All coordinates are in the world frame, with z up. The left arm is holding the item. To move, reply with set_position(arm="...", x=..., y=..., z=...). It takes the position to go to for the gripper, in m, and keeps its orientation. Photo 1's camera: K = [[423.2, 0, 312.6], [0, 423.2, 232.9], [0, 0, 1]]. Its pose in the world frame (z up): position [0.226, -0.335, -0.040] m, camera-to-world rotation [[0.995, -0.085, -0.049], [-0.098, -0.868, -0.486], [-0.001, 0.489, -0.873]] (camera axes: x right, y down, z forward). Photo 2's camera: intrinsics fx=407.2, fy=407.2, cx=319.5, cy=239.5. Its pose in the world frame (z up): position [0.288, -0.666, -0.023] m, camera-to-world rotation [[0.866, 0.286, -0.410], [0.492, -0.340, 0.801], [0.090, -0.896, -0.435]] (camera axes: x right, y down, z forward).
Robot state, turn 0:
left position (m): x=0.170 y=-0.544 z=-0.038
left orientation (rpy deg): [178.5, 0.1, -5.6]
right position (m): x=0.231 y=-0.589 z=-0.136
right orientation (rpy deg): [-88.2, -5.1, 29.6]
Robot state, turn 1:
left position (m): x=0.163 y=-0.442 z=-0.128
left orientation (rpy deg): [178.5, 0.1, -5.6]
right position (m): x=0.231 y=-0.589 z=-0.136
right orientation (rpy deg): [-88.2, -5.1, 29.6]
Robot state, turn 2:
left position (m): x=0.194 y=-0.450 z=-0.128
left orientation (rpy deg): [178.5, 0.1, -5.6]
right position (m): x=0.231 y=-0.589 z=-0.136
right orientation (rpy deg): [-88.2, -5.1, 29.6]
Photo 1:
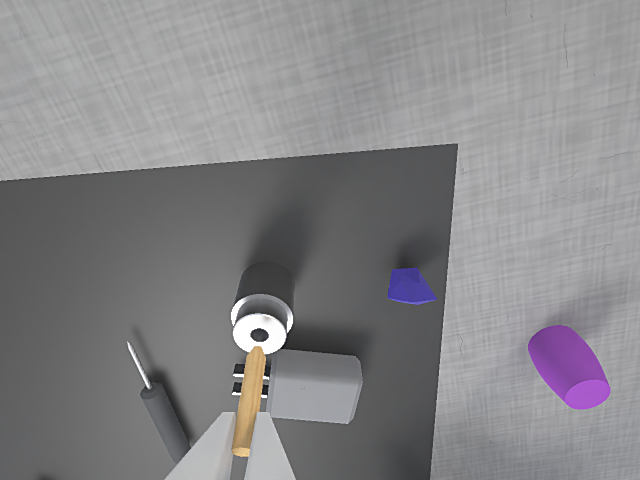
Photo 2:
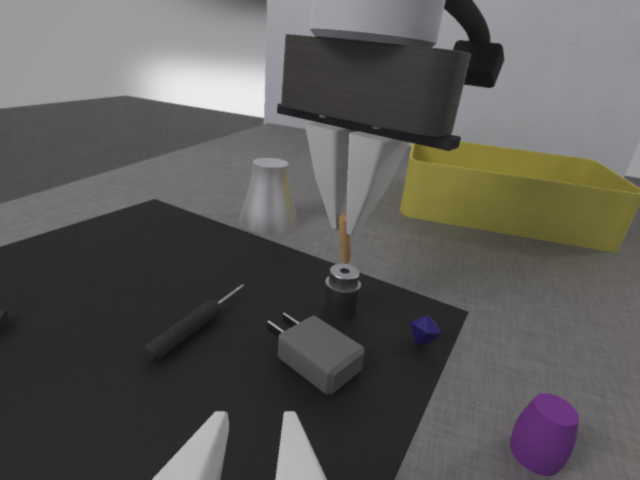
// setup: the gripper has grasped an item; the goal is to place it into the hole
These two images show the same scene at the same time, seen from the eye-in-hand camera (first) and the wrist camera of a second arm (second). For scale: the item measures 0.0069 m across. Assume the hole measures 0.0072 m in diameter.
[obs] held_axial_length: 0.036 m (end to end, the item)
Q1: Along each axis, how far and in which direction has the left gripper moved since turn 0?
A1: x=0.024 y=0.094 z=-0.090

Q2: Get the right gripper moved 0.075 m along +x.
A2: set_position(arm="right", x=0.306, y=-0.589, z=-0.136)

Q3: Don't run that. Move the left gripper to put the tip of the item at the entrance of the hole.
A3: set_position(arm="left", x=0.194, y=-0.450, z=-0.135)
